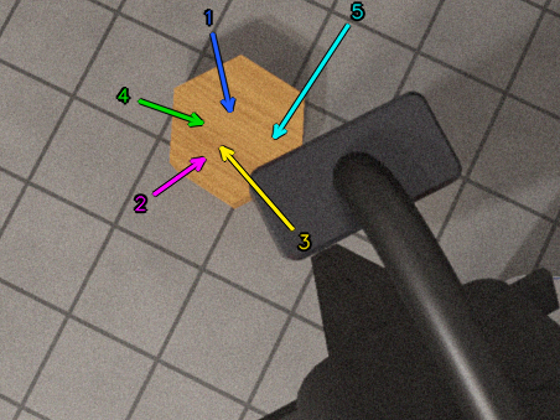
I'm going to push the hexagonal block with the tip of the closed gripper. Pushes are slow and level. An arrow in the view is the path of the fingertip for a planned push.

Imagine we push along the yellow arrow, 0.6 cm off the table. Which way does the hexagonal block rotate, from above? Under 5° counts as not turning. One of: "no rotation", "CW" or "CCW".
CW
